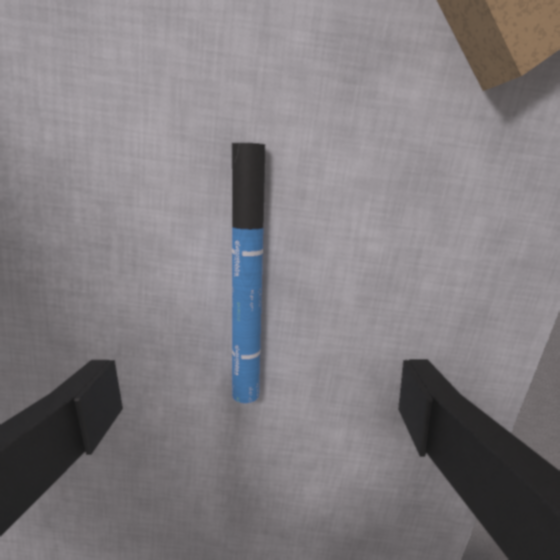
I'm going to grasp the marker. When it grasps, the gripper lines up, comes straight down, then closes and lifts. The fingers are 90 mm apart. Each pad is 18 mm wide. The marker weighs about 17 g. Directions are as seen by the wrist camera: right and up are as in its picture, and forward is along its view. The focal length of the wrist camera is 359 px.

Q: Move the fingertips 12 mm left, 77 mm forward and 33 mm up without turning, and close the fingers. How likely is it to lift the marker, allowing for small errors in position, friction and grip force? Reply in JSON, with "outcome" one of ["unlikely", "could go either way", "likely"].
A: {"outcome": "could go either way"}
